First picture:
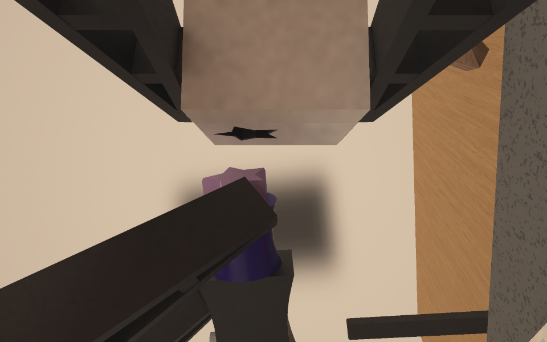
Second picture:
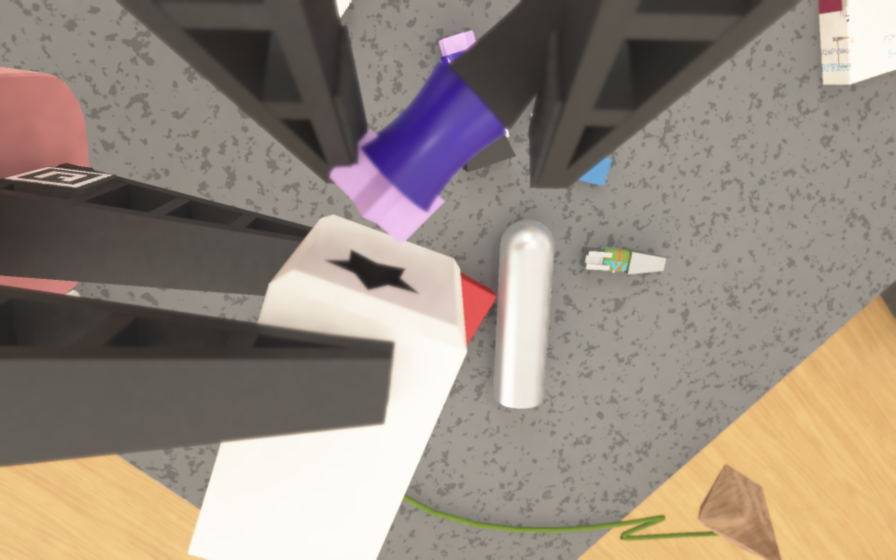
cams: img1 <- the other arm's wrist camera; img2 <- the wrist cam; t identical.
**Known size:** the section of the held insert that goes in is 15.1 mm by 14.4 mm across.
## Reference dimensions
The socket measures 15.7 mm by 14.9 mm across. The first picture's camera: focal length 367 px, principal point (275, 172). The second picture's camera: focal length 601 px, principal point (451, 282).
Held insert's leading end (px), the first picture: (236, 175)
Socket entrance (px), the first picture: (249, 134)
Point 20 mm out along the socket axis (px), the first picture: (248, 217)
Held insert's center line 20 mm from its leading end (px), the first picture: (245, 253)
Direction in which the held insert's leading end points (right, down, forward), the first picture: [-0.07, -0.95, -0.31]
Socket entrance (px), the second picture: (374, 271)
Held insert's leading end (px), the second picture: (366, 208)
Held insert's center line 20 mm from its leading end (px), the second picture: (457, 113)
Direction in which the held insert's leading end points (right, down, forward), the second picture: [-0.71, 0.69, 0.16]
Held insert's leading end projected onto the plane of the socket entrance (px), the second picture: (346, 267)
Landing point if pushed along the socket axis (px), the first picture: (236, 130)

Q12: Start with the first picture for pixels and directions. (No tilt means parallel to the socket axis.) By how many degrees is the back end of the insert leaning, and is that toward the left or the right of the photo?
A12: 6°, toward the right.

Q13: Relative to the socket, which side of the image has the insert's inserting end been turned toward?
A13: Left

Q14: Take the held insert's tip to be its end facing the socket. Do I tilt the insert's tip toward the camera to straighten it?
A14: No.

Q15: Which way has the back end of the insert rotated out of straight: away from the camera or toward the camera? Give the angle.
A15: Away from the camera, 24°

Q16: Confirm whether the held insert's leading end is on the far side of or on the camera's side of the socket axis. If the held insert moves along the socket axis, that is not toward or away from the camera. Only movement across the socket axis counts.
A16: Camera's side

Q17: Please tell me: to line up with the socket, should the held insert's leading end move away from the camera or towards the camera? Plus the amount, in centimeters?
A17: 0.42 cm away

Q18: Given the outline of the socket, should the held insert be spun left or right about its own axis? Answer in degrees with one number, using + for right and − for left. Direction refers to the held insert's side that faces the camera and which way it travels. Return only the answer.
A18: 0

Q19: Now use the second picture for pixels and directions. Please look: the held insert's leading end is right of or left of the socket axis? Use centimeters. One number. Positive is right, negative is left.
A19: -0.45

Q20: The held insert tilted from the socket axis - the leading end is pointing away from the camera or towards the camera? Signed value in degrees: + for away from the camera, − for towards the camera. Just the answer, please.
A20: -4

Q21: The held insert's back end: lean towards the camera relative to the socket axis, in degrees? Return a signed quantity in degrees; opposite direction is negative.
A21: -4

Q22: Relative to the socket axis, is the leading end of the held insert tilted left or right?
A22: Left

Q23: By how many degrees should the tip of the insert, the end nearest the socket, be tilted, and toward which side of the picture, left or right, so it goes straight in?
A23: 24° to the right
